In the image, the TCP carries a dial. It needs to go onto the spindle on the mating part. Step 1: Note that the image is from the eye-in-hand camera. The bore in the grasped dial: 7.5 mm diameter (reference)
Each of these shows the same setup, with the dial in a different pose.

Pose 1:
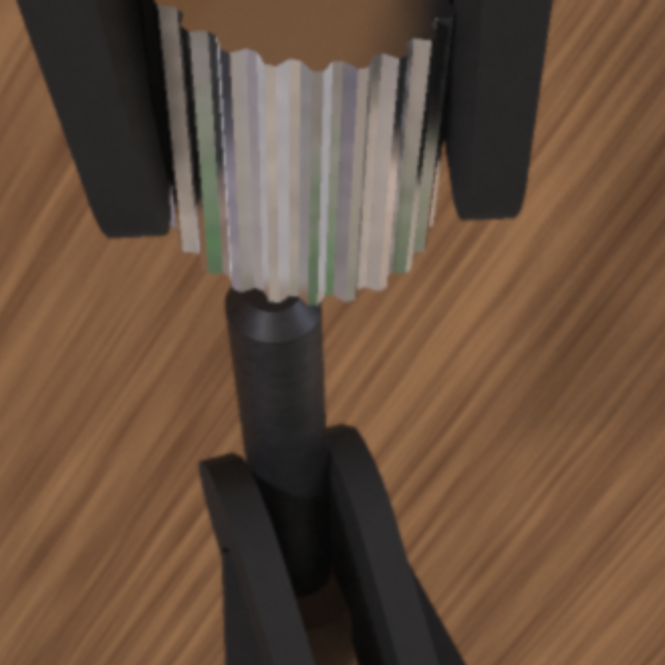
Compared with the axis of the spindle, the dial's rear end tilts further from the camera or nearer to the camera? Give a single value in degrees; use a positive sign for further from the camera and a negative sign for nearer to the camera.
+0.2
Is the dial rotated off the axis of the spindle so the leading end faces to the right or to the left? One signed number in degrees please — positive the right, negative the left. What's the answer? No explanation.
-2.8

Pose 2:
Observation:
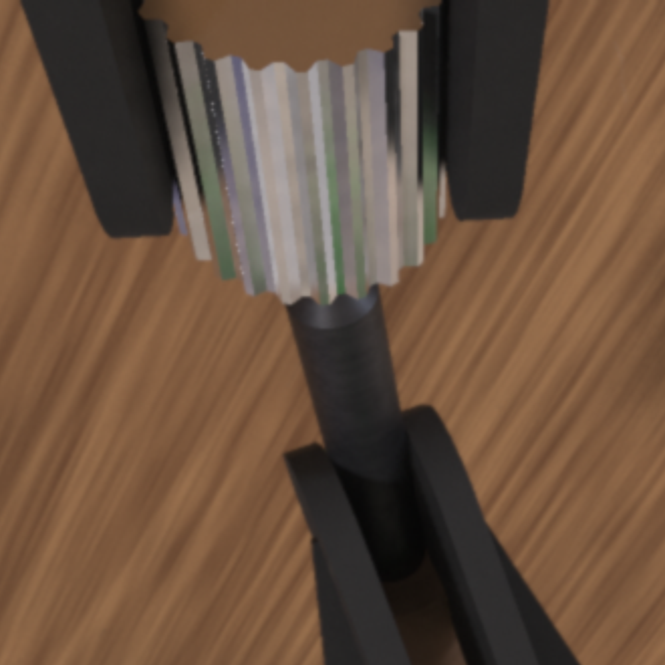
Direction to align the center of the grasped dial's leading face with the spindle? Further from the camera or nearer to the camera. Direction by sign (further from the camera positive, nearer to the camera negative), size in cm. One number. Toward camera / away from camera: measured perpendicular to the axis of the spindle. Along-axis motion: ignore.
0.00
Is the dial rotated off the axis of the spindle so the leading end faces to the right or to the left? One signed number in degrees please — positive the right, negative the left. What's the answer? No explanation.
-5.4

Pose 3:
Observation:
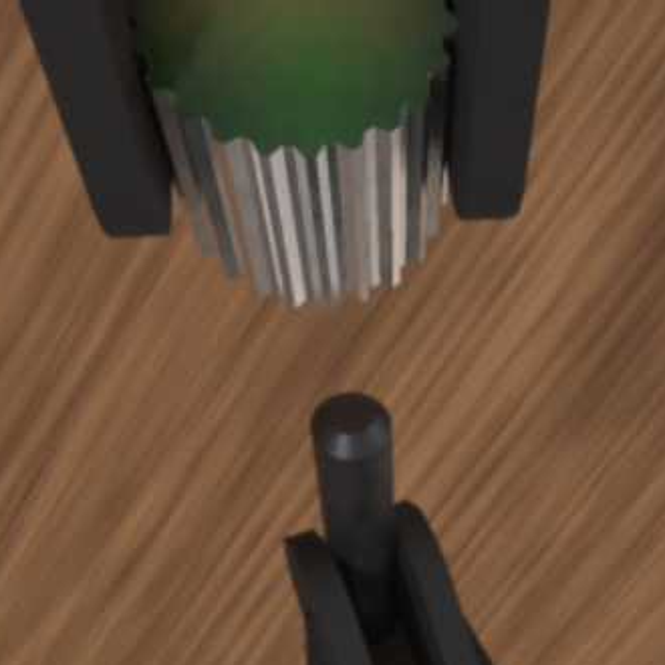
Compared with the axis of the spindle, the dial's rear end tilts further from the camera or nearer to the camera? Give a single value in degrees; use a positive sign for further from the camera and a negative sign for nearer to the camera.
-14.3

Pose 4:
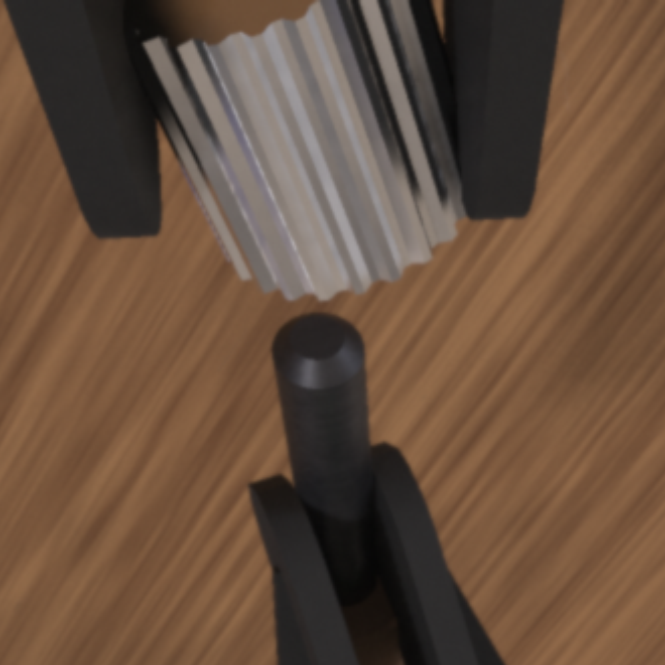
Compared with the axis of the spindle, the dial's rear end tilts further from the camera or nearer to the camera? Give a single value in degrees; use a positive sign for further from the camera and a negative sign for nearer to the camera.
+12.0
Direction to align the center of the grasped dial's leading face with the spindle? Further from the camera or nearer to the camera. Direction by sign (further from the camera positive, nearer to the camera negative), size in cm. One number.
-0.15
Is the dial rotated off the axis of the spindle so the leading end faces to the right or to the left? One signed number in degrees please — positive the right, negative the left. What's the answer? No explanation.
+15.3

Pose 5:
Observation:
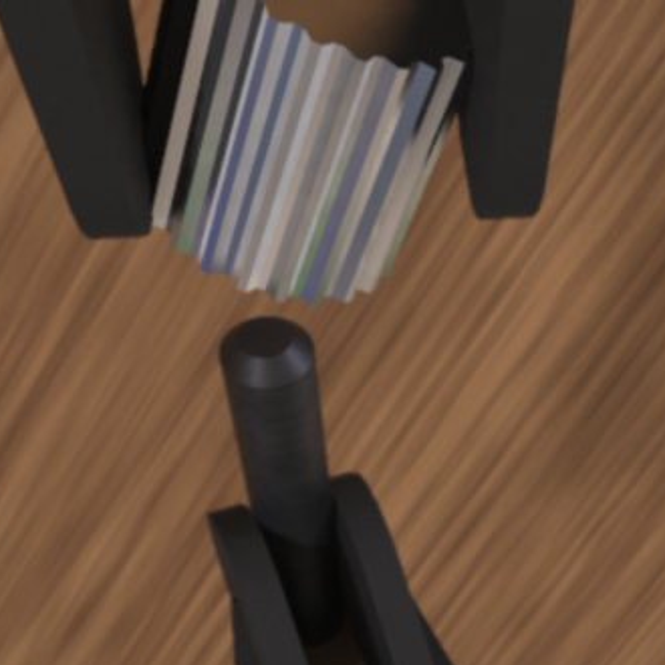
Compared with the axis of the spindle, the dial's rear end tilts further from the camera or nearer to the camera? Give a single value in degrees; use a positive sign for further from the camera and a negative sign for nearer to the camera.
+0.6
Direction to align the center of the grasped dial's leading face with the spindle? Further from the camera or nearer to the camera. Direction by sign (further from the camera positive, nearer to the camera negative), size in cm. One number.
-0.16
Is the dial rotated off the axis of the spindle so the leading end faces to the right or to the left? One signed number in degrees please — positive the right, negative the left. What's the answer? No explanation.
-20.8

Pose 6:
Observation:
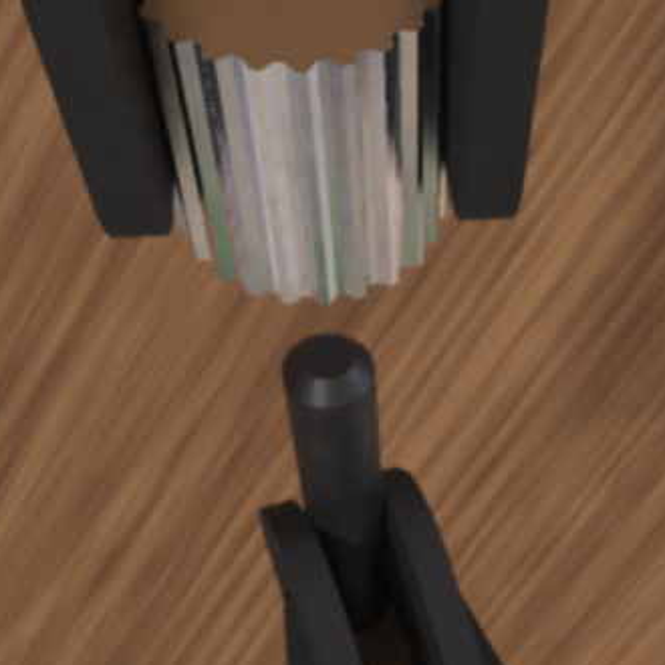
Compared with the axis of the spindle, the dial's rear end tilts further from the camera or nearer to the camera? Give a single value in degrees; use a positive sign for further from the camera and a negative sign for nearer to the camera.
+0.9
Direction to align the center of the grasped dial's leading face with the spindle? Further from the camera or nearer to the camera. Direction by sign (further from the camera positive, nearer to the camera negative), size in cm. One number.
-0.34
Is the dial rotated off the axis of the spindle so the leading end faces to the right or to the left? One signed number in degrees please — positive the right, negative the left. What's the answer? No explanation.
-0.4

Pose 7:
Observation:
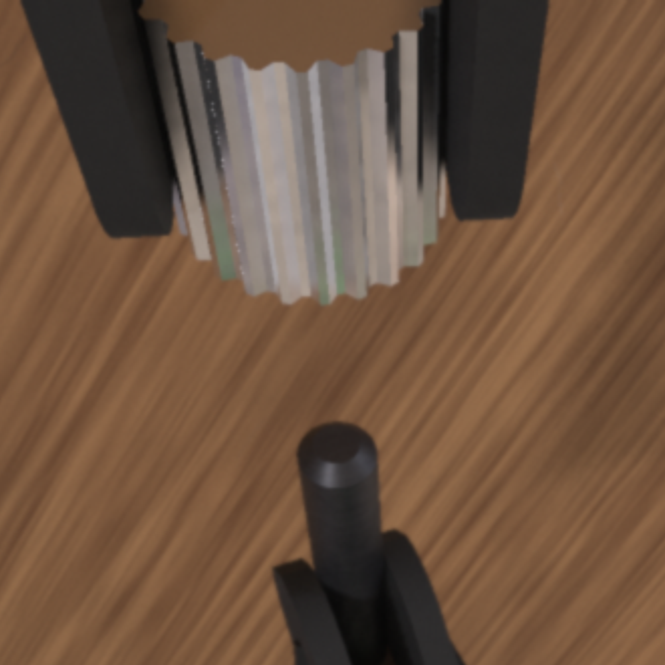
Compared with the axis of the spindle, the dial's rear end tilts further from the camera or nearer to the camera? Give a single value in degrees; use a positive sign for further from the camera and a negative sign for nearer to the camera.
0.0
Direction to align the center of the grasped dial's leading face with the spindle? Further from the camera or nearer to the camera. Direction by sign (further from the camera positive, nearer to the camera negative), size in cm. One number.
0.00
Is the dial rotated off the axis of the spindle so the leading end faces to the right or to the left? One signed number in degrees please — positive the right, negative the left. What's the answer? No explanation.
0.0

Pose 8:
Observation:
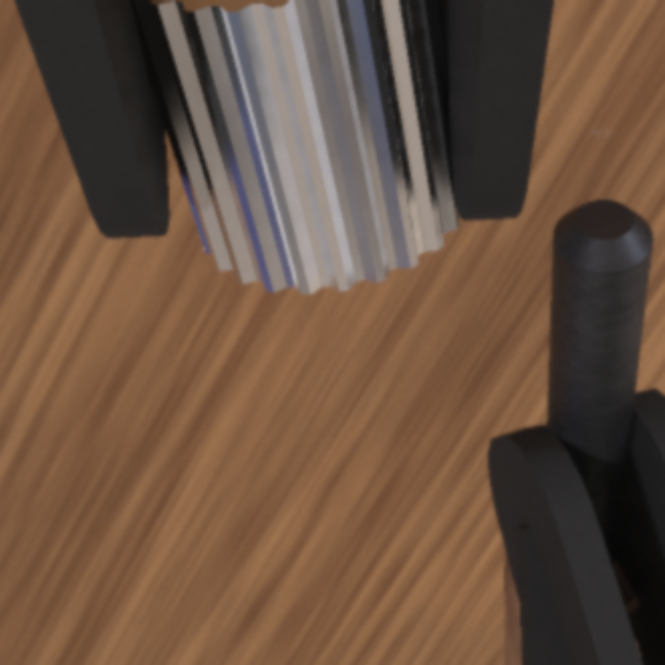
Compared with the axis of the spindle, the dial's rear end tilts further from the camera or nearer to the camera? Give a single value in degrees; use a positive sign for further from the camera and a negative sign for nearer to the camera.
+7.5
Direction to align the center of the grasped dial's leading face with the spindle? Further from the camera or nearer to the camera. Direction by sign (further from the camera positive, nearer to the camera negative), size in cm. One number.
+0.07
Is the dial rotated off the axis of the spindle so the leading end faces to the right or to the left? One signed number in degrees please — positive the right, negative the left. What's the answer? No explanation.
+5.1
